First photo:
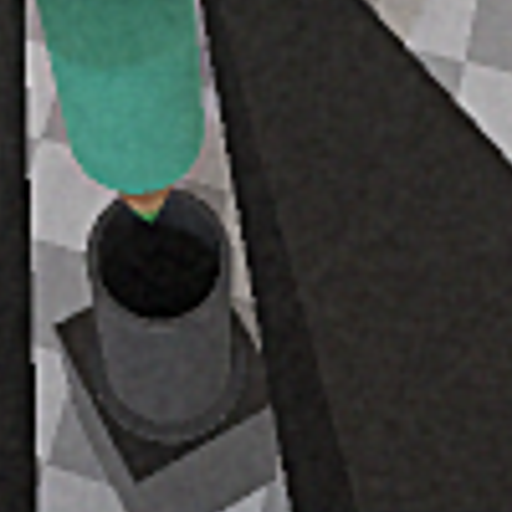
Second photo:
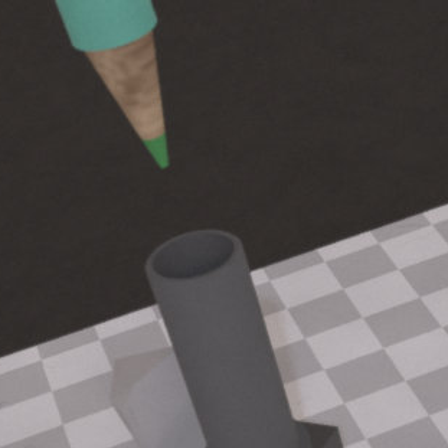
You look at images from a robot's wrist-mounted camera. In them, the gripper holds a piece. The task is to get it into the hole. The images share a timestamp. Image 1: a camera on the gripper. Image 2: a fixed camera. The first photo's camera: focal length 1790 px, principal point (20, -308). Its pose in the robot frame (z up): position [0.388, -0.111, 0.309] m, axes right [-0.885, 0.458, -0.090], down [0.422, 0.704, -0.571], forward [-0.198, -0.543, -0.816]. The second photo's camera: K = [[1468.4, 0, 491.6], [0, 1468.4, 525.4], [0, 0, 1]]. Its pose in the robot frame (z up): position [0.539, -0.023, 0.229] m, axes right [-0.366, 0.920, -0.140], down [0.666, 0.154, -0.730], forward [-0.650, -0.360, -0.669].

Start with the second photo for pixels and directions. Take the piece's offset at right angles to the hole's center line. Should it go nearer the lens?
No
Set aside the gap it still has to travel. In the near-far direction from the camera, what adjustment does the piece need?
Move it farther from the camera.
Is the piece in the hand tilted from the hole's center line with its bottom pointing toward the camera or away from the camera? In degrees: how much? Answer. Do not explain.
Toward, 1 deg
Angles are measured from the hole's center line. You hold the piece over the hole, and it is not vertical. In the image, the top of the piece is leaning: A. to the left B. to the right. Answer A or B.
A
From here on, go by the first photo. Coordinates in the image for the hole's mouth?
(158, 256)
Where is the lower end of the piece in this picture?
(149, 215)
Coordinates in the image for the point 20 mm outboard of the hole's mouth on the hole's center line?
(153, 197)
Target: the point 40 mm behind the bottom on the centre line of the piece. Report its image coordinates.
(124, 52)
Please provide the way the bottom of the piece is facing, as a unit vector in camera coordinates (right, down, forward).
[0.12, 0.60, 0.79]
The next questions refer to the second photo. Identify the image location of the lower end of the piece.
(164, 165)
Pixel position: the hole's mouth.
(193, 255)
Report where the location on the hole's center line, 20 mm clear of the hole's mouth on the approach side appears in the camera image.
(160, 152)
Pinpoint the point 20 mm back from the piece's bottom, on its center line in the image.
(122, 51)
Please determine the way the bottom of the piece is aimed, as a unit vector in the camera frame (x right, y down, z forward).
[0.18, 0.73, 0.65]
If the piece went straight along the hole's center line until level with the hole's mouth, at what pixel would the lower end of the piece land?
(194, 259)
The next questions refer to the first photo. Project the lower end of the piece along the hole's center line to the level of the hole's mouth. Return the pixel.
(154, 267)
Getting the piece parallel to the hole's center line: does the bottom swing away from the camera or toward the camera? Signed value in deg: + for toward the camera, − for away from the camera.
-2
